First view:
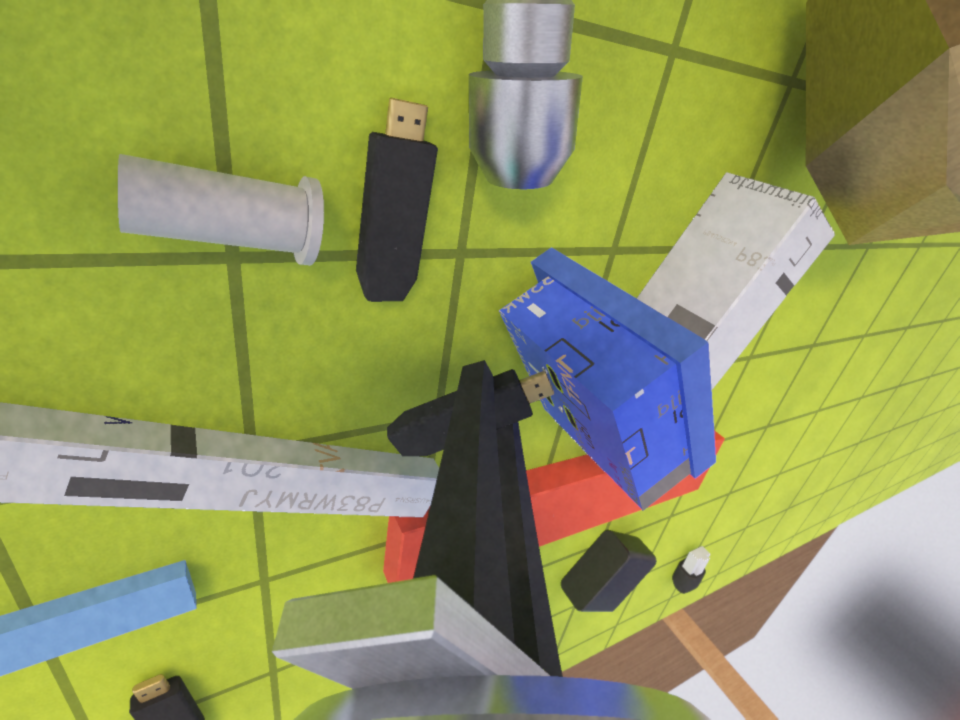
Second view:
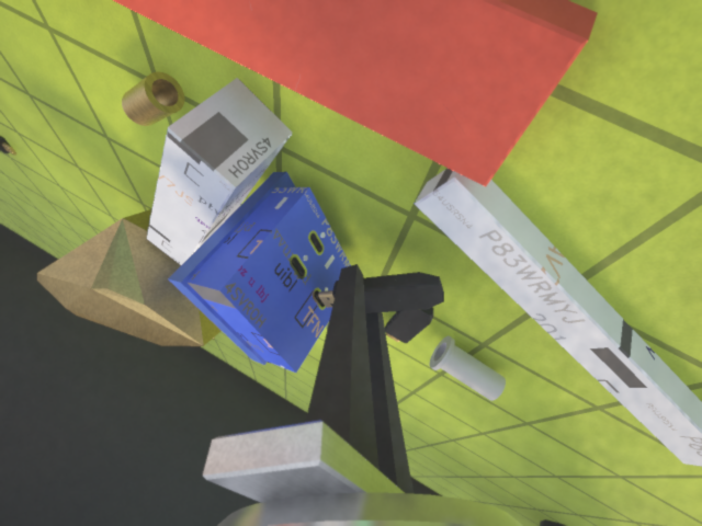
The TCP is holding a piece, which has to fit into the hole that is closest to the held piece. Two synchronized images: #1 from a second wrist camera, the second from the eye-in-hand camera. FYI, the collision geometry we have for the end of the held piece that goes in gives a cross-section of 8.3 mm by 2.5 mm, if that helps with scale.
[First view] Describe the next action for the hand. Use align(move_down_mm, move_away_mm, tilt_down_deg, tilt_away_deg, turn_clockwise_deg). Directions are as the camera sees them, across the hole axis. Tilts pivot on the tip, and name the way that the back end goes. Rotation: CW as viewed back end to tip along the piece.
align(0.0, 0.0, 15, -12, 2)
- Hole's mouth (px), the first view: (554, 378)
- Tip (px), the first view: (550, 382)
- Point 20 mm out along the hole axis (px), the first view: (490, 425)
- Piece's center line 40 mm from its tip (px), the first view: (405, 437)
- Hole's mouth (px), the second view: (319, 298)
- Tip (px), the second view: (322, 299)
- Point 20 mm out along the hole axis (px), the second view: (364, 309)
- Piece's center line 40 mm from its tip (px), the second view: (432, 290)
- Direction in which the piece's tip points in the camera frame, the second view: [-0.92, 0.11, 0.37]
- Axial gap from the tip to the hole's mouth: 1.5 mm
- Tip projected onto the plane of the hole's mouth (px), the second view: (319, 299)
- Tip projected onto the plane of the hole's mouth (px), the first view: (554, 378)
